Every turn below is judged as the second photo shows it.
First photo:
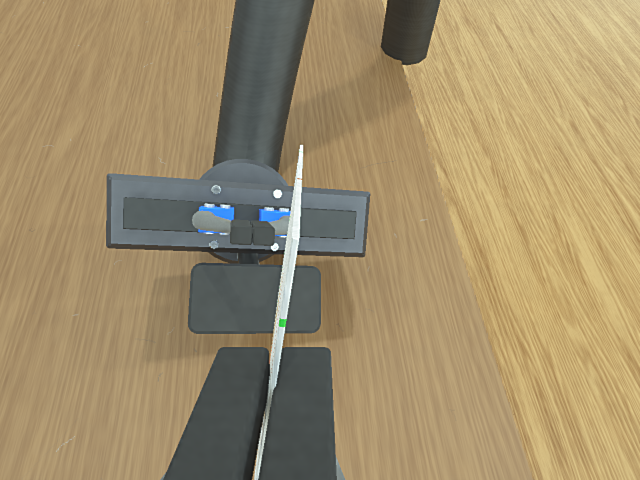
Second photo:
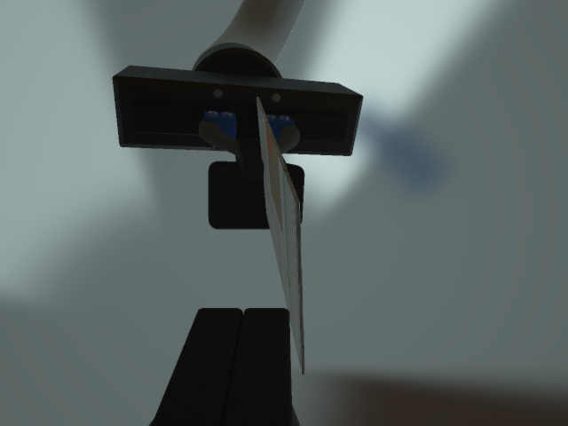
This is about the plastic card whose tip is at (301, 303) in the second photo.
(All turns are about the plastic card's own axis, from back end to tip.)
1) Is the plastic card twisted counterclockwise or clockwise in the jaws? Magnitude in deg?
9 deg counterclockwise

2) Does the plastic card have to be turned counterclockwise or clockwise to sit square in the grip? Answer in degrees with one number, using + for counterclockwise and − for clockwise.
-9
